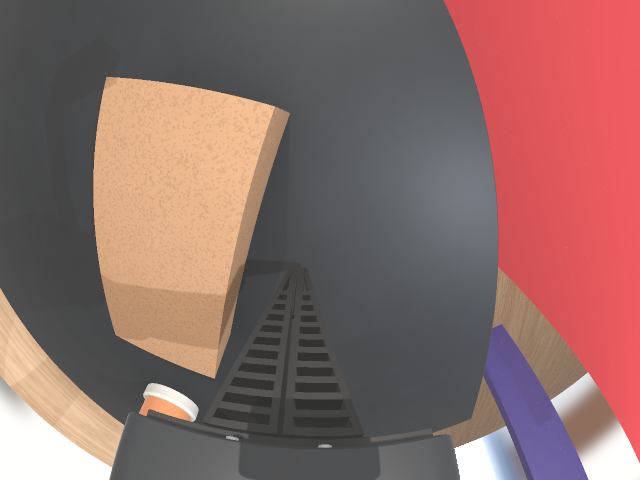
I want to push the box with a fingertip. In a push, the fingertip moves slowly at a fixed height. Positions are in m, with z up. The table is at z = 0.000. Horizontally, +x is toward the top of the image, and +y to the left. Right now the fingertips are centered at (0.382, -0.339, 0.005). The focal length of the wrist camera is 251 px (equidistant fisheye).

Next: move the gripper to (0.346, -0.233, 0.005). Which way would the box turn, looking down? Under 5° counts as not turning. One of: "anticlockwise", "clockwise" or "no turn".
clockwise
